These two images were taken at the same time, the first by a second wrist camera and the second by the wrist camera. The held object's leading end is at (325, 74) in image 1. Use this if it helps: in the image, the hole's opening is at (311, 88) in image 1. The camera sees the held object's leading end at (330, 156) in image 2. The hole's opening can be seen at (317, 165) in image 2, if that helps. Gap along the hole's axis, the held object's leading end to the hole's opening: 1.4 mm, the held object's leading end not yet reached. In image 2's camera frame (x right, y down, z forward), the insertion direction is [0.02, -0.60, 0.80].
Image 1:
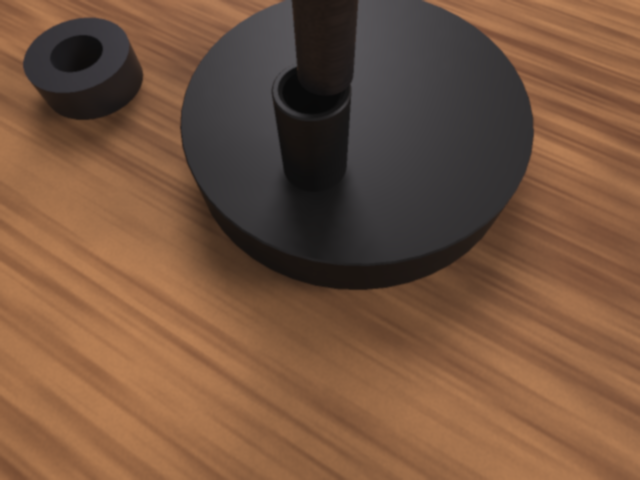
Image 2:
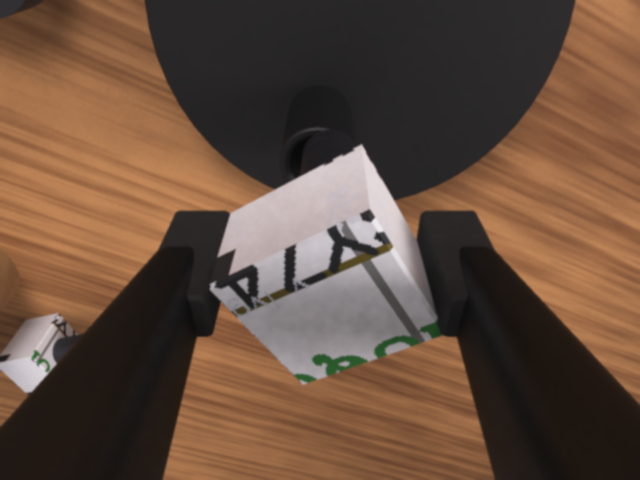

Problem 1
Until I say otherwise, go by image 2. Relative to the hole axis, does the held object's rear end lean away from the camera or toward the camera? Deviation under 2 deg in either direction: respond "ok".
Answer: ok
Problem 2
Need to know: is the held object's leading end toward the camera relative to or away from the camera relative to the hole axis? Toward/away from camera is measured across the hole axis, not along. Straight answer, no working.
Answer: toward
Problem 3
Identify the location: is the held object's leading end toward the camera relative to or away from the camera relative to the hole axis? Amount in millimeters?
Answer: toward, 3 mm
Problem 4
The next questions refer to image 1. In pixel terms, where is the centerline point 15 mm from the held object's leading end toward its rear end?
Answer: (325, 12)
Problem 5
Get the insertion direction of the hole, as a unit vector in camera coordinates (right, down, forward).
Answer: [0.02, 0.44, 0.90]
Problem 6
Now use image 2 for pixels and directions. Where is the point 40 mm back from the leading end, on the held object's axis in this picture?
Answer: (330, 279)
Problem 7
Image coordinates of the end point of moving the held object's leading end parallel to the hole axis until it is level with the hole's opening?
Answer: (330, 153)
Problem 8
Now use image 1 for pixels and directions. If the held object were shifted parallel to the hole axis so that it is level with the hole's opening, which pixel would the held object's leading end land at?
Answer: (325, 79)
